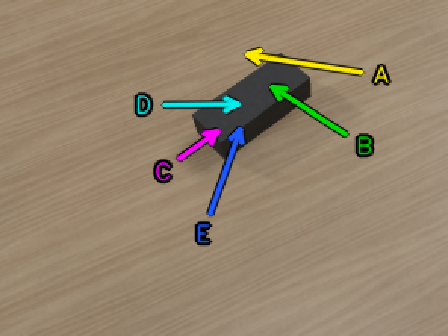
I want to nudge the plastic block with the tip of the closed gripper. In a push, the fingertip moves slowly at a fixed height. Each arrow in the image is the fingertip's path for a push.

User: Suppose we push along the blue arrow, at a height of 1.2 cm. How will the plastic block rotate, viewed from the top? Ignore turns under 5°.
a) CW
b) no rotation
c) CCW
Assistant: a
